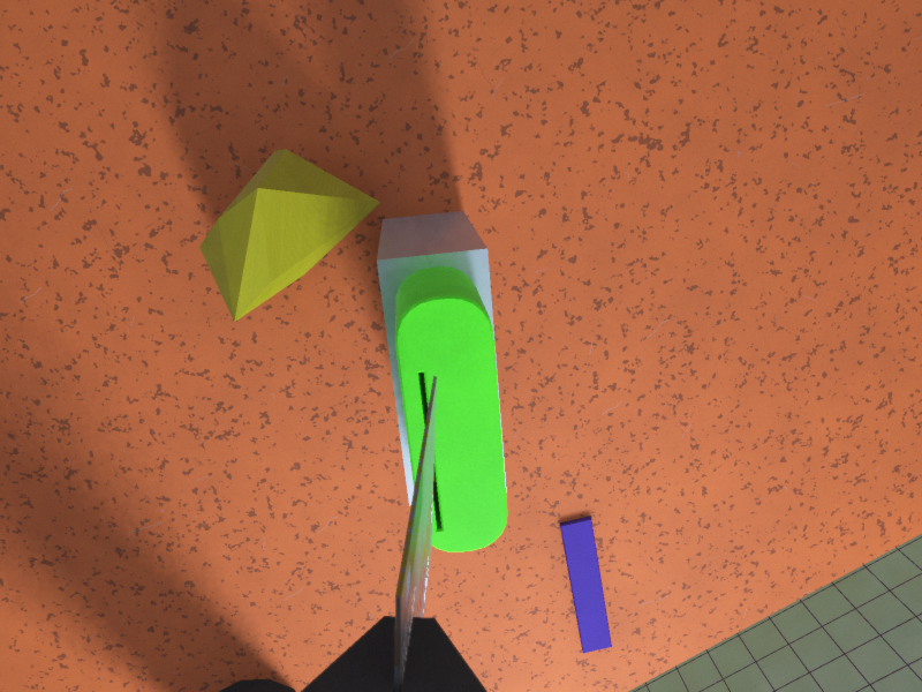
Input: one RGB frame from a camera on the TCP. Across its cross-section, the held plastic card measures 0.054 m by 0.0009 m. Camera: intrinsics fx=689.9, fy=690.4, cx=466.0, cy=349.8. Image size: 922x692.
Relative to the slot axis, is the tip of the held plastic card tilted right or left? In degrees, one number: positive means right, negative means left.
6

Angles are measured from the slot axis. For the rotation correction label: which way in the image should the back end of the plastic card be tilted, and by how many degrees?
Right, 6°

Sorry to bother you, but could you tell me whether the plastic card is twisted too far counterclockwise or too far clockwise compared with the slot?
Clockwise

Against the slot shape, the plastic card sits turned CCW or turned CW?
CW

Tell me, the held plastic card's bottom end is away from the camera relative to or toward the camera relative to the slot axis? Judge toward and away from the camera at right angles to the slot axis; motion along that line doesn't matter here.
toward

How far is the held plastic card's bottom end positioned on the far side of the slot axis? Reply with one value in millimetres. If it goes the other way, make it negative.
-8.2
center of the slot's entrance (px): (430,454)
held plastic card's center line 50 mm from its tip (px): (416,587)
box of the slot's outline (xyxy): [418, 374, 441, 528]
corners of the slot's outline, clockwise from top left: (418,375), (424,374), (441,527), (436,528)
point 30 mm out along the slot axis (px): (435,506)
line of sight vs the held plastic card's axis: 29 degrees
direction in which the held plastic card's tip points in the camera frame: [0.02, -0.34, 0.94]
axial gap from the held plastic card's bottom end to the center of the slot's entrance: 23.0 mm
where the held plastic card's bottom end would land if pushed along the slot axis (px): (429,430)
